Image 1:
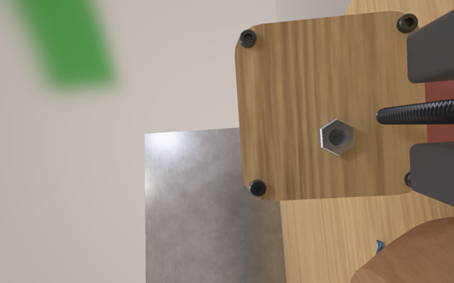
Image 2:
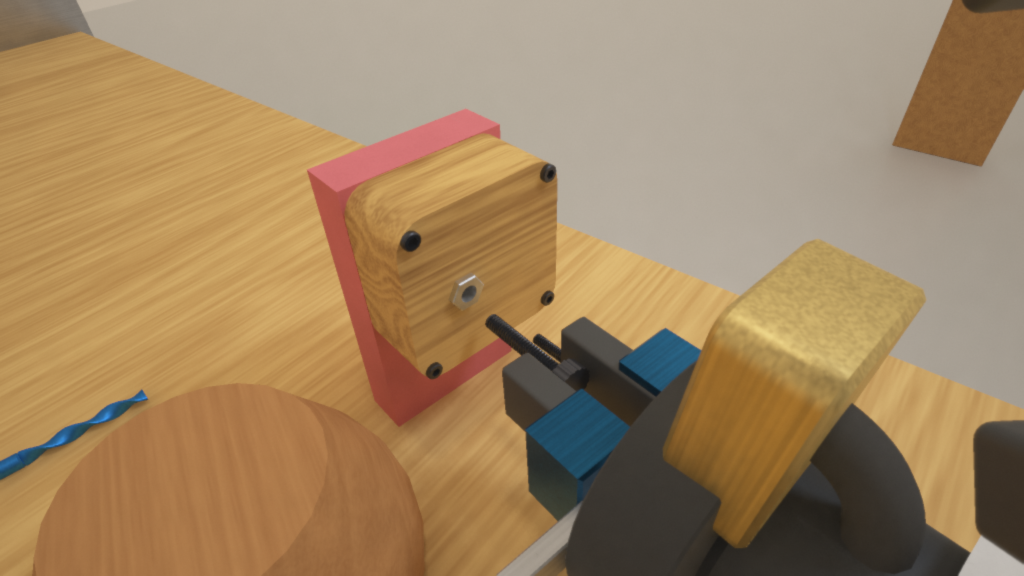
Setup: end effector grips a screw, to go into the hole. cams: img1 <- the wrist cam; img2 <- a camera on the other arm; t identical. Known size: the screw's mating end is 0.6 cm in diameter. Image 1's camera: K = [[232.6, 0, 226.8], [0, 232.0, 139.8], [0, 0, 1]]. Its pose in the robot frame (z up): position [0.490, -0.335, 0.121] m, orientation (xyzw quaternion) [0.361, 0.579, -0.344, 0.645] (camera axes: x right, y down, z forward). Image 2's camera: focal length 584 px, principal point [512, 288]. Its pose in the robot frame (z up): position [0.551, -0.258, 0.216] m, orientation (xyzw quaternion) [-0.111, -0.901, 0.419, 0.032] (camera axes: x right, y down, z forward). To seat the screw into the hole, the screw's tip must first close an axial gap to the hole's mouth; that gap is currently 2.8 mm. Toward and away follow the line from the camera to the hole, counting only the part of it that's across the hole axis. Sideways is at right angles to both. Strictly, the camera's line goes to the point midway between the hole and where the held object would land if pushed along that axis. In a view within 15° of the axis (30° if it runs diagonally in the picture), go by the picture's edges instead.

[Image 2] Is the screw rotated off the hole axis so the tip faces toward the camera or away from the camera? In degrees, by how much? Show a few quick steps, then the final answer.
If it were straight, the screw would be seen about 55° from end-on
It's seen about 52° from end-on
Its back end leans 55 - 52 = 3° toward the camera, so its tip points away from the camera
Answer: Away, 3 deg

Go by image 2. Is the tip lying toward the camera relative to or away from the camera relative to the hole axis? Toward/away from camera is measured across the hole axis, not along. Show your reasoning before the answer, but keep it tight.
Image 2: tip at [491, 320], hole at [469, 293]
Image 1: tip at [384, 116], hole at [338, 137]
Let g be the gap along the axis, d the offset away from image 2's camera, and s the offset downward in image 2
s ≈ 2.8 mm
In image 2 it looks 12.1 mm out along the axis: 0.78 g + 0.63 d - 0.01 s = 12.1
In image 1 it looks -7.8 mm across the axis (down is positive): -0.63 d + 0.78 s = -7.8
Solving: g = 2.7 mm, d = 15.8 mm
Answer: Away

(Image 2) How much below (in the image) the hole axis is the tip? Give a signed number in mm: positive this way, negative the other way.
+2.8
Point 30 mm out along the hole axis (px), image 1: [390, 139]
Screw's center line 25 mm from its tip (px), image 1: [444, 112]
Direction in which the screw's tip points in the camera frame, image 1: [0.09, -0.06, 0.99]
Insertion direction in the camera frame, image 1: [0.07, -0.03, 1.00]
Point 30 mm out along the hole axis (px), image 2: [529, 339]
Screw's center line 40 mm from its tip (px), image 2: [568, 382]
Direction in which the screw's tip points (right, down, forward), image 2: [-0.64, -0.46, 0.61]
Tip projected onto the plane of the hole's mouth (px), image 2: [486, 316]
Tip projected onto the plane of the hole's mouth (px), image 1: [379, 116]
